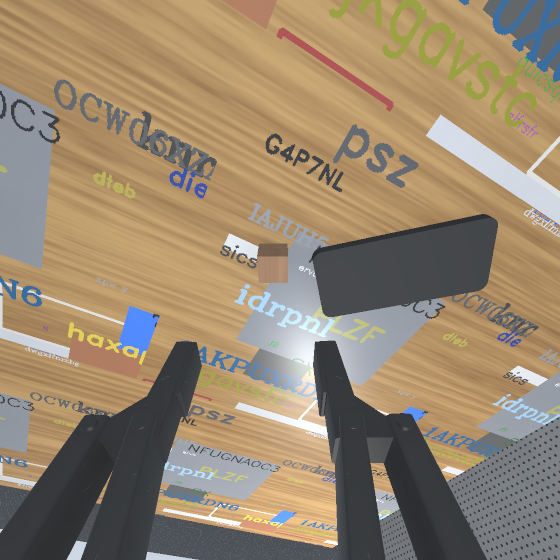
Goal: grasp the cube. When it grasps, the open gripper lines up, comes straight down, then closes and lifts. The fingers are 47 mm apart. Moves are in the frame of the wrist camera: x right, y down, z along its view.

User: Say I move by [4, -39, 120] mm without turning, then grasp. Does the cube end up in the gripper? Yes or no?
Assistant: Yes

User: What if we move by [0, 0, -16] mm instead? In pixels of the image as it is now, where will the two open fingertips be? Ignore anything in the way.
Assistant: [187, 365] and [319, 364]
